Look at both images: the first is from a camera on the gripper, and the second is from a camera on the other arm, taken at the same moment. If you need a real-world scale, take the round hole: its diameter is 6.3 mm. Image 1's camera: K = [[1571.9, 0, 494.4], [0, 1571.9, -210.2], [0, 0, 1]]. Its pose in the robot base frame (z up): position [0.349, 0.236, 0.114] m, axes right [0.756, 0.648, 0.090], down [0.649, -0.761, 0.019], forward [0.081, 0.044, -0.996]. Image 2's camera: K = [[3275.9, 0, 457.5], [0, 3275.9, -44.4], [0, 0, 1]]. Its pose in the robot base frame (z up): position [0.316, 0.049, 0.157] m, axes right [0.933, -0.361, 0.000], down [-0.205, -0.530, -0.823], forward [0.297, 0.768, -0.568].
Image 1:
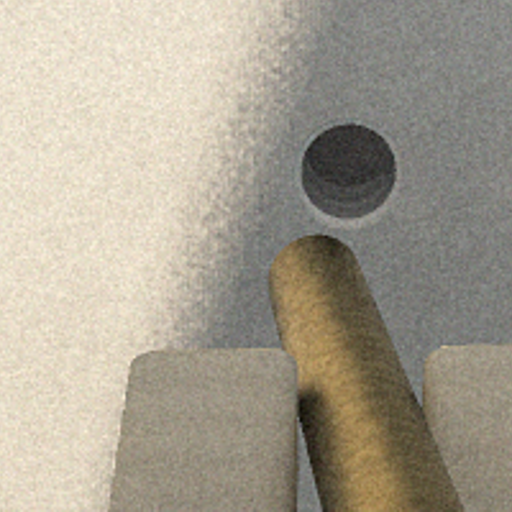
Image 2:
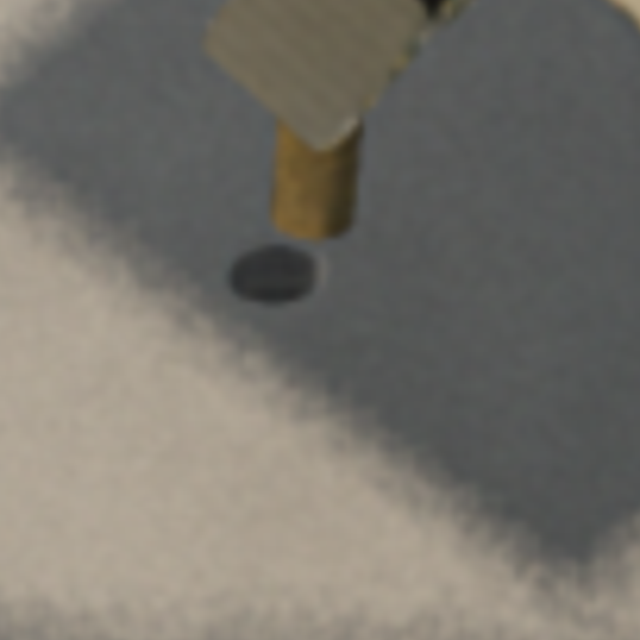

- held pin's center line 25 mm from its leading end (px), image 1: (378, 472)
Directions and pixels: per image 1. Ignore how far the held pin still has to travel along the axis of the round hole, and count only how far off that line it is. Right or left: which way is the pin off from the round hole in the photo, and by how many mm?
Left, 1.9 mm
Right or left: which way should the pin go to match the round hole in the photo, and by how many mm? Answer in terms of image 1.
Right, 1.9 mm
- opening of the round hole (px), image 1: (348, 173)
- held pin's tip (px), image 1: (314, 280)
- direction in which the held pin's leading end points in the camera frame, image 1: [-0.23, -0.04, 0.97]
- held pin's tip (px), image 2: (312, 216)
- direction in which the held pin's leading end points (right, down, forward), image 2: [-0.09, 0.88, 0.47]
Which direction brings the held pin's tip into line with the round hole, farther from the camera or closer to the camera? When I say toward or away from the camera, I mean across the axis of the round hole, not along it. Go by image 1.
closer
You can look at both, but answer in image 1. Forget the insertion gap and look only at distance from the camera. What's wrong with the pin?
Too far from the camera.
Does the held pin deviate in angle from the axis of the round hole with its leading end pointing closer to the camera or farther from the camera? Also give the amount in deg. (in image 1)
closer, 1 deg
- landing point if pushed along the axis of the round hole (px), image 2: (315, 305)
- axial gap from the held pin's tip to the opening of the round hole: 7.8 mm
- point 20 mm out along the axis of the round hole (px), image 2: (264, 33)
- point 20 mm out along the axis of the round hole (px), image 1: (347, 272)
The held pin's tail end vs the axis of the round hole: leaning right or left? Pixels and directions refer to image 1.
right
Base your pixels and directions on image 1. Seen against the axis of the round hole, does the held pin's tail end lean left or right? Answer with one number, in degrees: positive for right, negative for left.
8
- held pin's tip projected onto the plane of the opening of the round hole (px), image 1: (317, 242)
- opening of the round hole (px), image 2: (274, 268)
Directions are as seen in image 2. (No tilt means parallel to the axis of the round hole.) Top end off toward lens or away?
away
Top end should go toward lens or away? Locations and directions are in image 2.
toward
